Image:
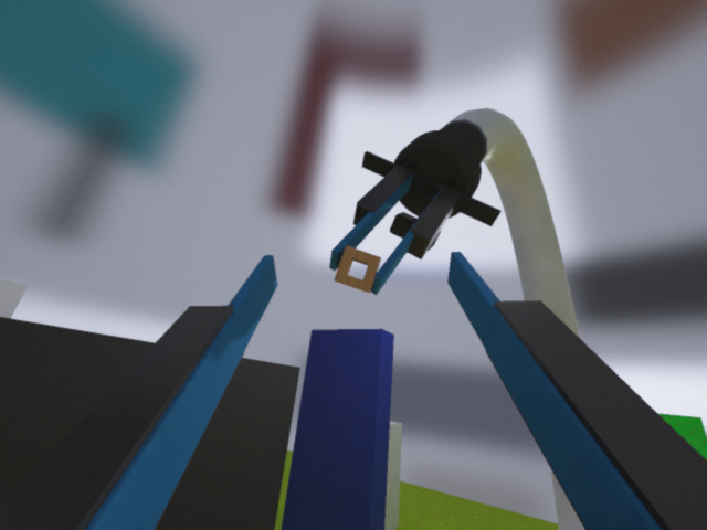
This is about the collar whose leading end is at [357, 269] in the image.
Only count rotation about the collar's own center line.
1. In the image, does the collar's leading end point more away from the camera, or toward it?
toward
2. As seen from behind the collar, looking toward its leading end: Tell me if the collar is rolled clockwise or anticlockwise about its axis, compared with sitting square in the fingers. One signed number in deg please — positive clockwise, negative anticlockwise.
11
